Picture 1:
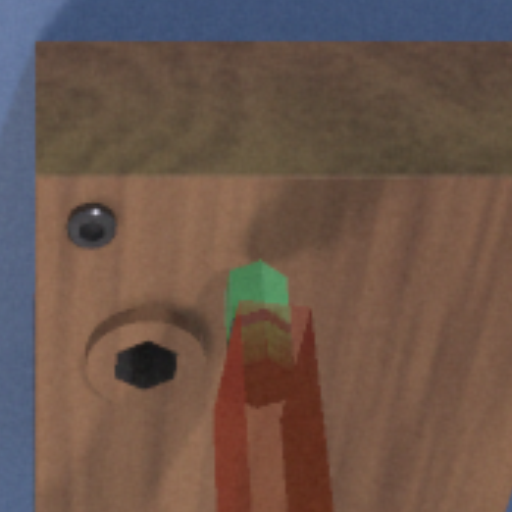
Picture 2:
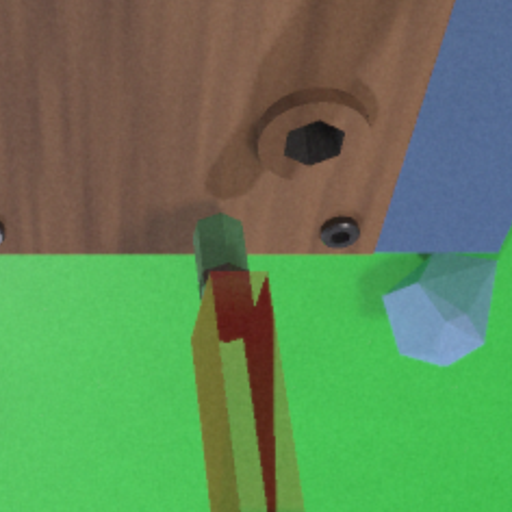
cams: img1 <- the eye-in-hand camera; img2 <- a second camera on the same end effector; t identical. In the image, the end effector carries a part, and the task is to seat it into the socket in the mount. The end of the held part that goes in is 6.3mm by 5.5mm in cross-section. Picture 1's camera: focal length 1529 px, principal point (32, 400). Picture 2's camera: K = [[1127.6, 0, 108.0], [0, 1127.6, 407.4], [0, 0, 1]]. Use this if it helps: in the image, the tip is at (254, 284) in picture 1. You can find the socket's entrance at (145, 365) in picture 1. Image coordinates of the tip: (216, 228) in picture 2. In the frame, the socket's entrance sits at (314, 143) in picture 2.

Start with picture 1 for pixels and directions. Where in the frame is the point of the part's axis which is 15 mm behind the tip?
(262, 388)
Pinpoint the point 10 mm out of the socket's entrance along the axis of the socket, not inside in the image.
(151, 435)
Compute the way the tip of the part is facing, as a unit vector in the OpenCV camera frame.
[0.06, -0.68, 0.73]
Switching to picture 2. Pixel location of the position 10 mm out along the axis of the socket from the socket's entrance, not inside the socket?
(322, 212)
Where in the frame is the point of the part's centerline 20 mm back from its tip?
(235, 371)
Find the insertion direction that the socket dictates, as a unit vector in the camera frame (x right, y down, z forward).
[0.00, -0.86, 0.51]
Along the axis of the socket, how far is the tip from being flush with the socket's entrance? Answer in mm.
1.7 mm
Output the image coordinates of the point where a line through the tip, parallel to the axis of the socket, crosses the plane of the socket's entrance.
(216, 217)
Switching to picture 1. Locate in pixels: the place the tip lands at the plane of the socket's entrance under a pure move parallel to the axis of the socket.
(253, 273)
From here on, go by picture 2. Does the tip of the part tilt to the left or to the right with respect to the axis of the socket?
left
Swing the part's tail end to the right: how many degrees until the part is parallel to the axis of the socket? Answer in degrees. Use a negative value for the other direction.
-3
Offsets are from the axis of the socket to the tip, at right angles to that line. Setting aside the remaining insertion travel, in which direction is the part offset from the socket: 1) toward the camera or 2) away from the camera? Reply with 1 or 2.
2
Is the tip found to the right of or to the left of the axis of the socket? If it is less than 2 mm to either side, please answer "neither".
left
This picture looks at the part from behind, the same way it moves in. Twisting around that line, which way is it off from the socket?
Clockwise.
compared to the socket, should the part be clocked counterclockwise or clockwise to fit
counterclockwise
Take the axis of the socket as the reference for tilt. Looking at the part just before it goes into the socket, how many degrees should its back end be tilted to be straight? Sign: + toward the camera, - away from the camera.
+3°
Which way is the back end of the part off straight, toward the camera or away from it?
Away from the camera, by 3°.
